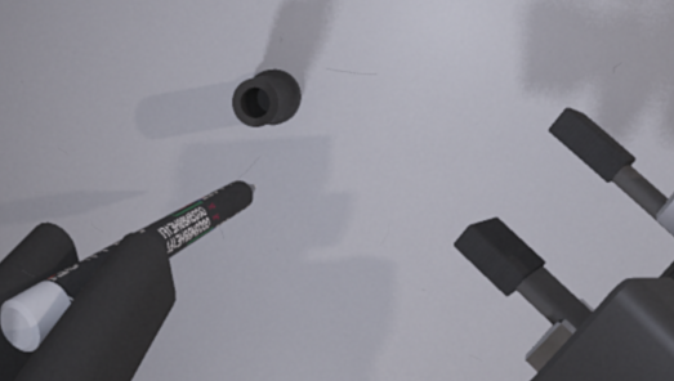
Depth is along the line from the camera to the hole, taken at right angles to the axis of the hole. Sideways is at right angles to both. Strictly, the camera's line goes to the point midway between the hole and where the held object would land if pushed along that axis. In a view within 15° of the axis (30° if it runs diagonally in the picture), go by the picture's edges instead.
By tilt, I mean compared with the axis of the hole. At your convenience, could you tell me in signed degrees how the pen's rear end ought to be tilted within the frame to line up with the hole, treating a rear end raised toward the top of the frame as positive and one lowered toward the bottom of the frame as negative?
-3°

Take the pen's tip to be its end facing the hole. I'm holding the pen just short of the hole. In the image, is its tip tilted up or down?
Down

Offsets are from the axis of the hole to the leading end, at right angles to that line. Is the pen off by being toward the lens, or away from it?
Away from the lens, 13.2 mm.

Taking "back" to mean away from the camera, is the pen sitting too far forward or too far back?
too far back

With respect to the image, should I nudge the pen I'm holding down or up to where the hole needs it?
up

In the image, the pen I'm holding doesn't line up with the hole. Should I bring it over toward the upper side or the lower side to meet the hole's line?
upper

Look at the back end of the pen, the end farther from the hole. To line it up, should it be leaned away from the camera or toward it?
Toward it
